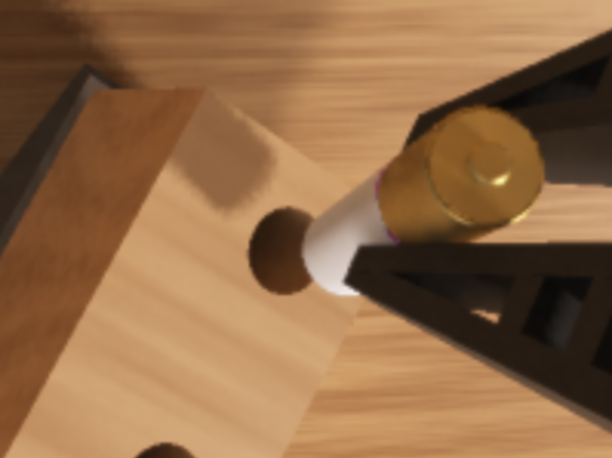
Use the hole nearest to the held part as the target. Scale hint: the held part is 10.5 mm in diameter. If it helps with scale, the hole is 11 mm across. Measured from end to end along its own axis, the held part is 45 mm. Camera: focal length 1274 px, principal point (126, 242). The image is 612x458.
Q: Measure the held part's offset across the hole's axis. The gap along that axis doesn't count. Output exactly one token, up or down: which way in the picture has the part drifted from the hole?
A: up
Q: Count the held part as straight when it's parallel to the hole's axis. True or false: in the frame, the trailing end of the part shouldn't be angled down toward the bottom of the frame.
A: False
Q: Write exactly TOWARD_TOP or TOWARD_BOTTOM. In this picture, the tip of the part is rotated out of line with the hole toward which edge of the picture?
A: TOWARD_BOTTOM
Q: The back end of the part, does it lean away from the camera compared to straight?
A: No
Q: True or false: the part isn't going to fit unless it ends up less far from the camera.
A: True
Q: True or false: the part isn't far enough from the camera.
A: False
